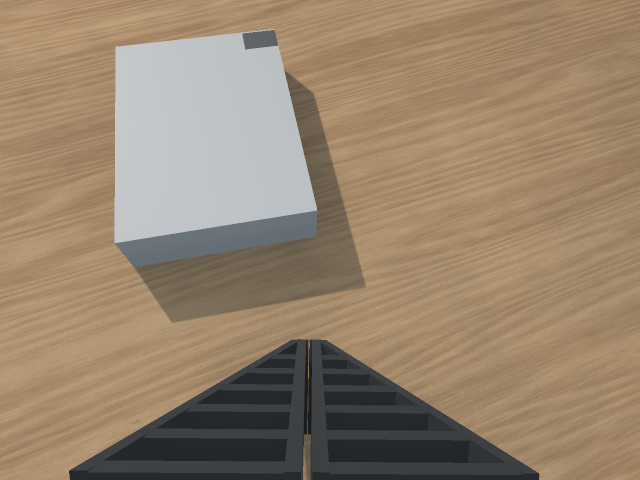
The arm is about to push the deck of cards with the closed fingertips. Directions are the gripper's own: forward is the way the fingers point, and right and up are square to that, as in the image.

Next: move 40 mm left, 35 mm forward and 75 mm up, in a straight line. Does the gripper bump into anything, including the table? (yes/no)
yes
